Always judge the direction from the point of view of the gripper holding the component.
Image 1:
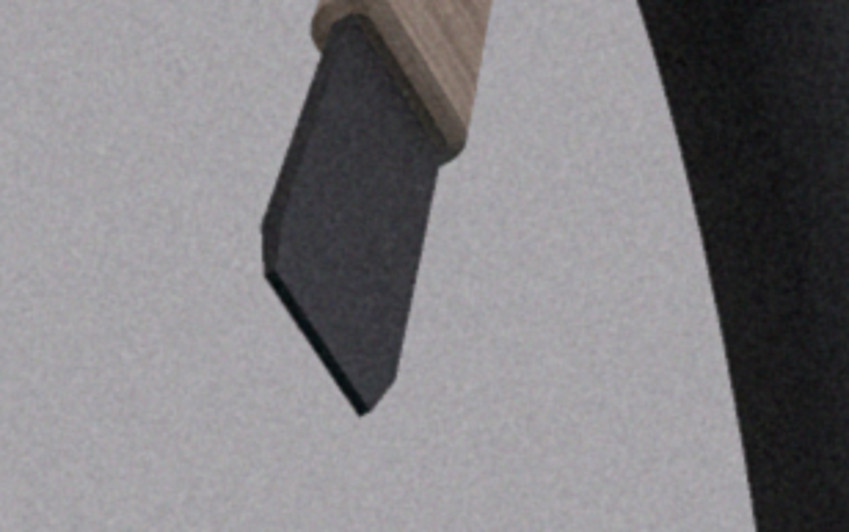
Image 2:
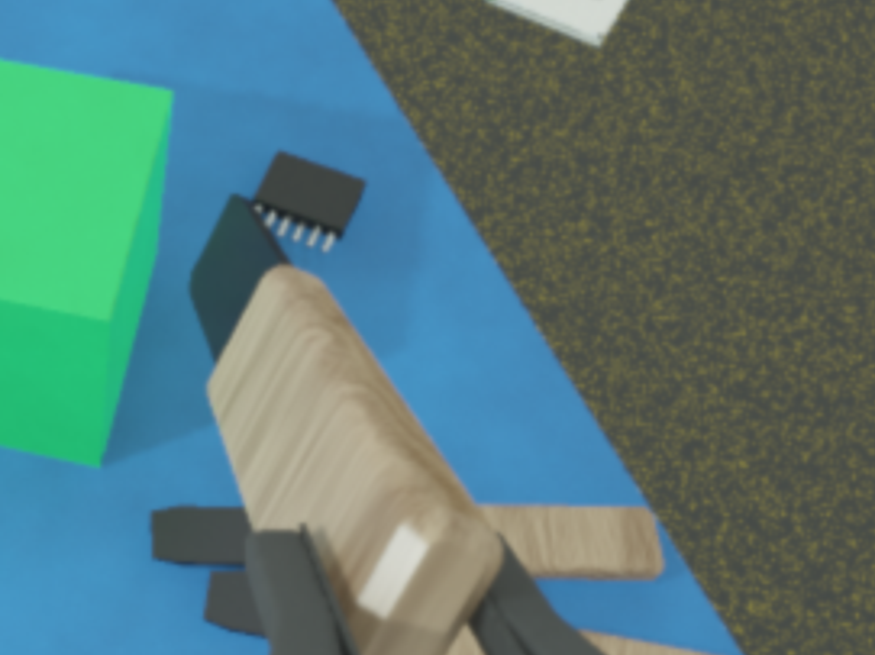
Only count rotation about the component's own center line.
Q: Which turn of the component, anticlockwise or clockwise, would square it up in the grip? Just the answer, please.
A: Anticlockwise

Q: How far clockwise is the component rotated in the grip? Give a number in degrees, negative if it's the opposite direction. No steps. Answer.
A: 25

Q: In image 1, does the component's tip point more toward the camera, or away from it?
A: Toward
